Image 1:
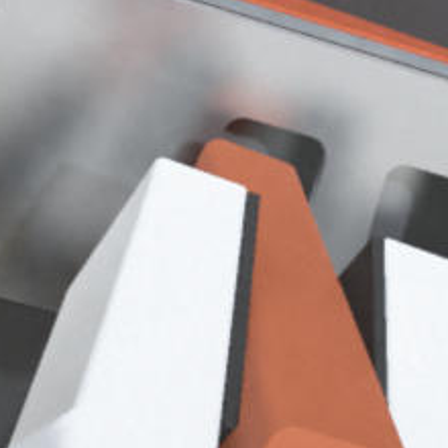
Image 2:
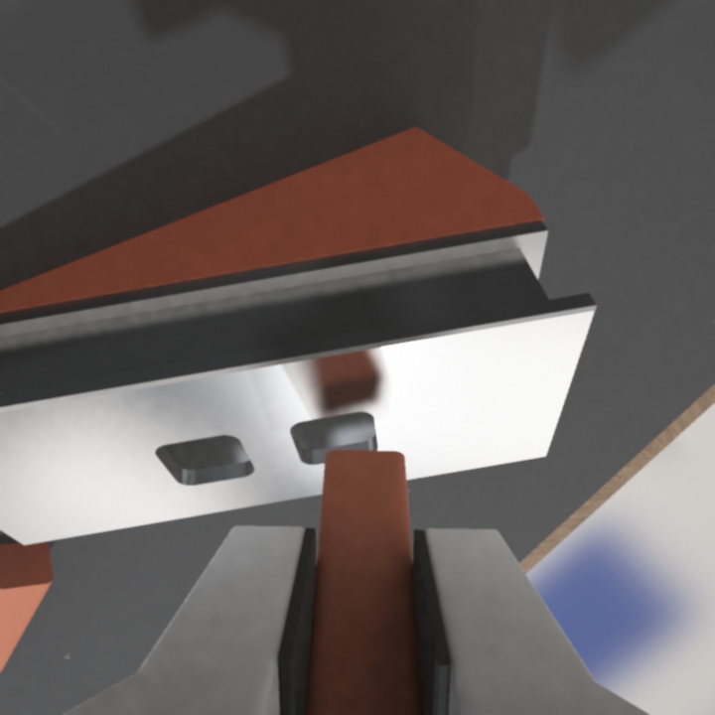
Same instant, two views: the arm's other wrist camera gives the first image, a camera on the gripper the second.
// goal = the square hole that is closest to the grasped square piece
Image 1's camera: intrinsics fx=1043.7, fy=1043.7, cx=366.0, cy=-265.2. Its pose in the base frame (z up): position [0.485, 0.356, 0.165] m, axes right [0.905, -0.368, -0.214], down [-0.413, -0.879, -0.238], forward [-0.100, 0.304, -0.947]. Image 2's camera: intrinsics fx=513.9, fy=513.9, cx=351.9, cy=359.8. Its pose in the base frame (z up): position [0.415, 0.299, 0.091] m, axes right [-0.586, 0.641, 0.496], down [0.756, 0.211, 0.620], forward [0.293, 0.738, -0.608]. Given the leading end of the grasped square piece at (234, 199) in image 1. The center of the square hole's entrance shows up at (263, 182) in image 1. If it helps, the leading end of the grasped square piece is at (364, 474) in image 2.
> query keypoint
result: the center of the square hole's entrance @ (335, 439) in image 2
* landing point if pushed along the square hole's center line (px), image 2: (358, 433)
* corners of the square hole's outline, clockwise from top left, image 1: (228, 112), (331, 142), (297, 252), (192, 223)
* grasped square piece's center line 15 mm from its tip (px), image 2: (364, 592)
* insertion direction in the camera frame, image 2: [-0.13, -0.74, 0.66]
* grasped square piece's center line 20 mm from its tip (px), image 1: (264, 320)
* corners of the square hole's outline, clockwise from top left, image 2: (286, 423), (373, 409), (379, 454), (302, 467)
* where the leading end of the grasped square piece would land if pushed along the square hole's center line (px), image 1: (231, 180)
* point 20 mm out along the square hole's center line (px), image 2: (354, 591)
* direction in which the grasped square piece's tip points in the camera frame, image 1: [-0.24, -0.05, 0.97]

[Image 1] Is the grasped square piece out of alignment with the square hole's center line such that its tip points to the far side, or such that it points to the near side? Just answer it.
near side

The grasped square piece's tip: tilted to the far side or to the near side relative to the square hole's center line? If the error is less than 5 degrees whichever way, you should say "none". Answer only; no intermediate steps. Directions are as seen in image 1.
near side
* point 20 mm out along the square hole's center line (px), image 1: (278, 251)

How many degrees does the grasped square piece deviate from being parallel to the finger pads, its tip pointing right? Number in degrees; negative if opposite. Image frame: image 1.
0.0

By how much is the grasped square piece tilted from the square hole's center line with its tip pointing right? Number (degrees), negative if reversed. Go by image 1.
-3.1

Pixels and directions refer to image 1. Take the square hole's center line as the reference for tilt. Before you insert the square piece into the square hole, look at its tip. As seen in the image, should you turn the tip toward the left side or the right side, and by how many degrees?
The right side, 3.1 degrees
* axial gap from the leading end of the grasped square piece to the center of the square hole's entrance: 6.3 mm

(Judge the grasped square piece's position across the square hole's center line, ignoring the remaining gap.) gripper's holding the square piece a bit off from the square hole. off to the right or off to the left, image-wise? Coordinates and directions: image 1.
to the left

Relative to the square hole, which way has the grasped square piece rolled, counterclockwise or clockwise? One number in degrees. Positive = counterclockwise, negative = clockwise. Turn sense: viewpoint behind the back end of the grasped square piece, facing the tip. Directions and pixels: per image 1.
-6.1

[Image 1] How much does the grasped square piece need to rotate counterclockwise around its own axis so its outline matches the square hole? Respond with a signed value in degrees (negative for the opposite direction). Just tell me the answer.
+6.1

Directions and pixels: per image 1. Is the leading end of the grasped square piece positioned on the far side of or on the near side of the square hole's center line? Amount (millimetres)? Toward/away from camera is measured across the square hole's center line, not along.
0.9 mm to the near side

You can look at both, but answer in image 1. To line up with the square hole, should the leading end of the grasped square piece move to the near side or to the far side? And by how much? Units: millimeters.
0.9 mm to the far side

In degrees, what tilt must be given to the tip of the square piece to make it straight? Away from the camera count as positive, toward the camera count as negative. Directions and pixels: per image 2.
-7.3°

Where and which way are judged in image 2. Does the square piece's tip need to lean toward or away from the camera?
It needs to lean toward the camera.
